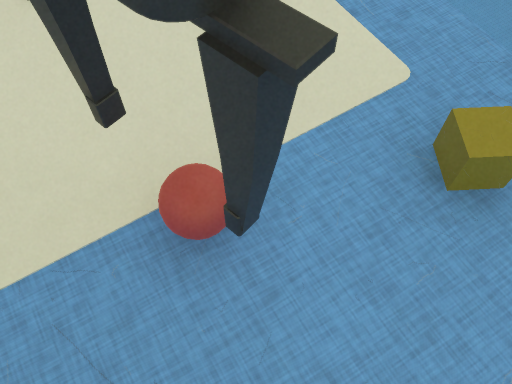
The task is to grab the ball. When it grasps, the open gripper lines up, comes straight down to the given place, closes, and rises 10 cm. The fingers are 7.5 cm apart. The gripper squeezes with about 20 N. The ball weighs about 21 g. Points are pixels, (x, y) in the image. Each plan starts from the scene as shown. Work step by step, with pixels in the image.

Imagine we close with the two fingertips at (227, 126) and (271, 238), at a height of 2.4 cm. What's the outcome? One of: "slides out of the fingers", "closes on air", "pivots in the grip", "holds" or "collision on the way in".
Way in: clear.
Between the pads: nothing. They close 0.5 cm to the side of it.
Answer: closes on air

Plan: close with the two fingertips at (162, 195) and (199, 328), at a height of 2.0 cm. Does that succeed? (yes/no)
Way in: a finger hits the ball at (169, 177).
Answer: no

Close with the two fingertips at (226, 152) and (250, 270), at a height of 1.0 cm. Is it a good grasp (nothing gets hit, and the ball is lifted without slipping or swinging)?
Way in: clear.
The fingers overlap it by 2.2 cm from their tips.
They only catch its edge, so the first finger pushes it aside.
Answer: No

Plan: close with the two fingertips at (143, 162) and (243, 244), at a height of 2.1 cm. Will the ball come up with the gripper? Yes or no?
Way in: clear.
The fingers overlap it by 1.9 cm from their tips.
Width at the pads: 3.9 cm
Once gripped, the pads press on it about 10° from head-on.
Weight: about 21 g
Center of mass: (197, 201), 0.2 cm horizontally from the middle of where it's gripped
The pads can hold that.
Answer: Yes

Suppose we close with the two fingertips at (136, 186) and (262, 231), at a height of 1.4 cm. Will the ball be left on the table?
Way in: clear.
The fingers overlap it by 2.7 cm from their tips.
Width at the pads: 4.0 cm
Once gripped, the pads press on it head-on.
Weight: about 21 g
Center of mass: (197, 201), 0.1 cm horizontally from the middle of where it's gripped
The pads can hold that.
Answer: No

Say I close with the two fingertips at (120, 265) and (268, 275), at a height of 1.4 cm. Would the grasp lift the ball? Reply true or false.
Way in: clear.
Between the pads: nothing. They close 1.1 cm to the side of it.
Answer: false

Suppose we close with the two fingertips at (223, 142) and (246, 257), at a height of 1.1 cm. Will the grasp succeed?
Way in: clear.
The fingers overlap it by 2.2 cm from their tips.
They only catch its edge, so the first finger pushes it aside.
Answer: No.

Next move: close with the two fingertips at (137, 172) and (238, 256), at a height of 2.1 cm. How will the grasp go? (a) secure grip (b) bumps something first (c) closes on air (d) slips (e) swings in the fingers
Way in: clear.
The fingers overlap it by 1.9 cm from their tips.
Width at the pads: 3.9 cm
Once gripped, the pads press on it about 15° from head-on.
Weight: about 21 g
Center of mass: (197, 201), 0.9 cm horizontally from the middle of where it's gripped
The pads can hold that.
Answer: a
